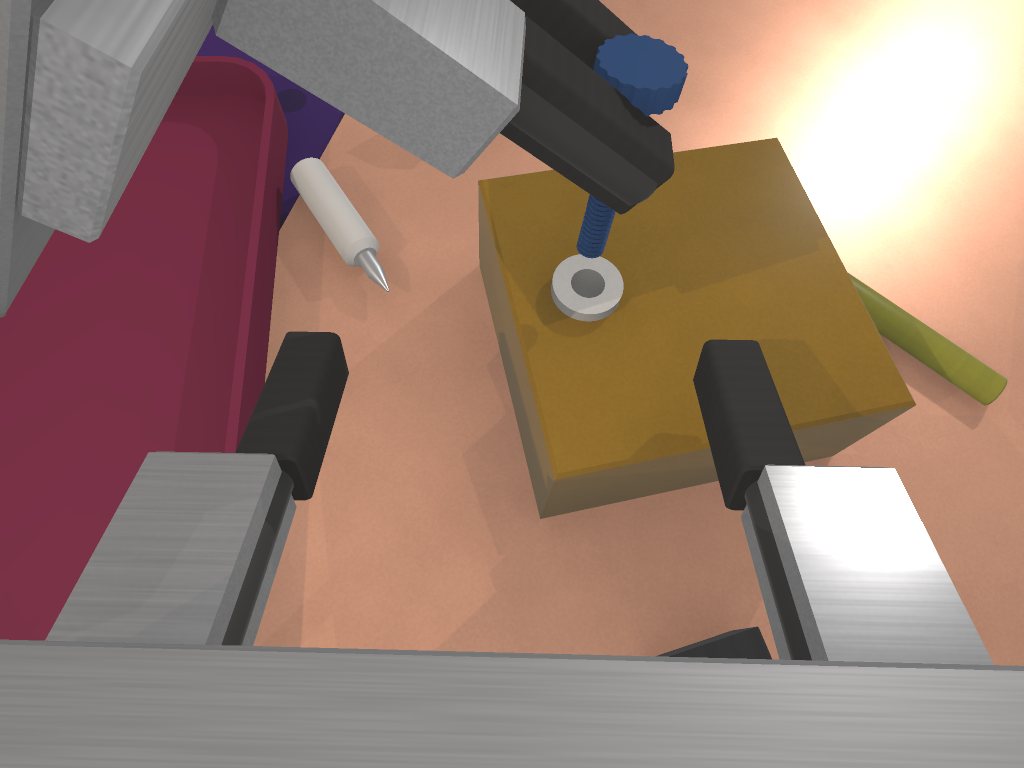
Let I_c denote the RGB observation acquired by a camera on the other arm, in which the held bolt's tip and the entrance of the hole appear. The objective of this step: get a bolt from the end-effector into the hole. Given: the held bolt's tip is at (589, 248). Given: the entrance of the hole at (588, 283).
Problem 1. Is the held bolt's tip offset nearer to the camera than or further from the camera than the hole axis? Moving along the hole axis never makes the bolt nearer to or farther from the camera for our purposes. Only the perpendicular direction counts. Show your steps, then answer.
Tip at (589, 248), hole at (588, 283)
Gap along the axis ≈ 8.2 mm
Pushed straight in, it lands at (584, 271)
Its miss has a component of 10.9 px further from the camera
Scale that way ≈ 3.75 px/mm
Offset = 10.9 / 3.75 = 2.9 mm
Answer: further
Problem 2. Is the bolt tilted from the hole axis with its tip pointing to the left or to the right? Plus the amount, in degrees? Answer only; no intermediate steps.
left, 1 degree
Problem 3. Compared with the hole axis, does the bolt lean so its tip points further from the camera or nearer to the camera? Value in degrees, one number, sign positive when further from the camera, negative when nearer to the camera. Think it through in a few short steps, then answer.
If it were straight, the bolt would be seen about 38° from end-on
It's seen about 44° from end-on
Its rear end leans 44 - 38 = 6° further from the camera, so its tip points nearer to the camera
Answer: -6
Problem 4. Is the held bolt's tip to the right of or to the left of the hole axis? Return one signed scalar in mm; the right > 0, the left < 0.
-1.5
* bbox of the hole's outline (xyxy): [571, 269, 604, 297]
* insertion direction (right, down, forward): [-0.04, 0.41, 0.91]
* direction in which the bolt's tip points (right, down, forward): [-0.09, 0.51, 0.86]
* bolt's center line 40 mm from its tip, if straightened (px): (629, 89)
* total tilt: 7 degrees
